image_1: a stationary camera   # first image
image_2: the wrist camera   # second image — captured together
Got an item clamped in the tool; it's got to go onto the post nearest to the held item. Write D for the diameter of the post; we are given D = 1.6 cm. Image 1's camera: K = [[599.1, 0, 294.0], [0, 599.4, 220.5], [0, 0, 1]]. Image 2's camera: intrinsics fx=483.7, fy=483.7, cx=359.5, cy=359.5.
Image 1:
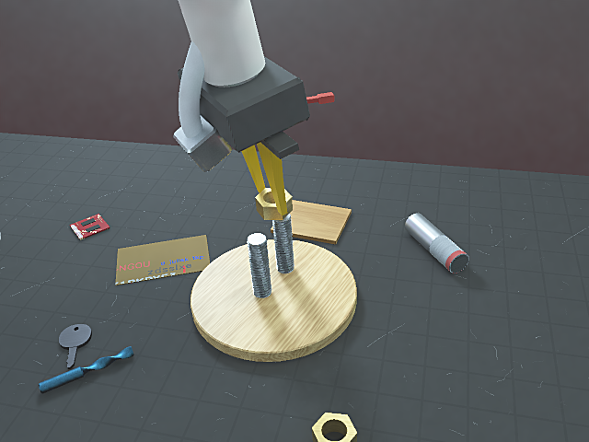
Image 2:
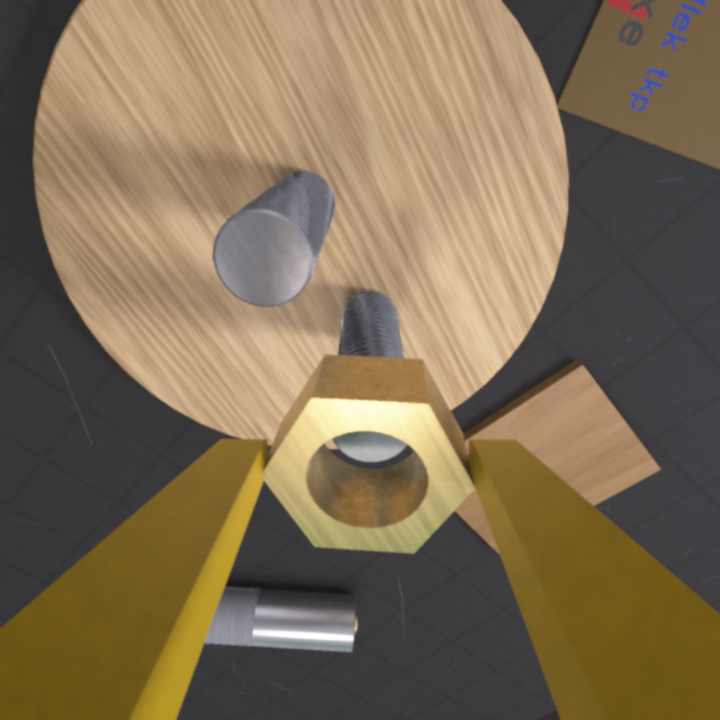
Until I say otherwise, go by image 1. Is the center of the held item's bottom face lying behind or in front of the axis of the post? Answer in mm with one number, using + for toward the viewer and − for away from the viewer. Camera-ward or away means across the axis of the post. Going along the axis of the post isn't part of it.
2.6

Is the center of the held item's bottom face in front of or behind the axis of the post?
in front

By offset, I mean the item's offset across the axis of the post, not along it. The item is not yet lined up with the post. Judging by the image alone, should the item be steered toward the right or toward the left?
Toward the right

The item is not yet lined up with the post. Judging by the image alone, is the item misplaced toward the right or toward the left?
Toward the left

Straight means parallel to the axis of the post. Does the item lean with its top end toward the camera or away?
toward

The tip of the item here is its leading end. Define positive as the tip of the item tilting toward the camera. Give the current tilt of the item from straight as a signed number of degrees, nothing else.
-3
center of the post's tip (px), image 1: [281, 215]
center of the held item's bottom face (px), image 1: [274, 210]
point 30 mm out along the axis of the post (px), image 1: [279, 185]
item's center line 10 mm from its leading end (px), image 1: [273, 200]
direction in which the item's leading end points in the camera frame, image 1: [0.05, 0.78, 0.62]
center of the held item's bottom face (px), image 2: [370, 427]
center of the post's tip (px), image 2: [371, 429]
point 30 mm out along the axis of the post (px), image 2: [372, 566]
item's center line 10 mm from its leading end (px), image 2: [367, 465]
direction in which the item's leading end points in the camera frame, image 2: [0.06, -0.43, 0.90]
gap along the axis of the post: 7.6 mm
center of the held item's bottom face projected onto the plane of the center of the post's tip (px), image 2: [370, 402]
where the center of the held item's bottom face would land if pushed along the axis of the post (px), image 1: [275, 218]

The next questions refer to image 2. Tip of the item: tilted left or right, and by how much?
Right by 3°

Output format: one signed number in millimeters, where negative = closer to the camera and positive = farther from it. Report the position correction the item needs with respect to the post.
5.8

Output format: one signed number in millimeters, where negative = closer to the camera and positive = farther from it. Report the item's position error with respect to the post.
-5.8
